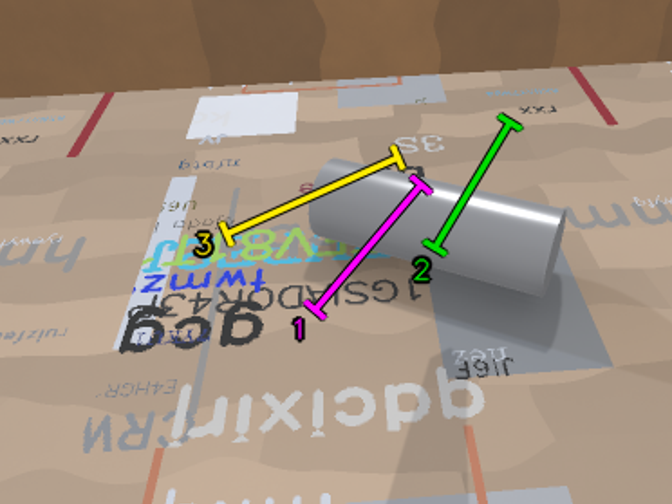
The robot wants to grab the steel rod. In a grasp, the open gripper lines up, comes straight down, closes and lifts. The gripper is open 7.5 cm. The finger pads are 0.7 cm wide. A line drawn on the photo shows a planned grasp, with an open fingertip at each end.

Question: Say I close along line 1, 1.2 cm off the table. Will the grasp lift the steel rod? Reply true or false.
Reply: true
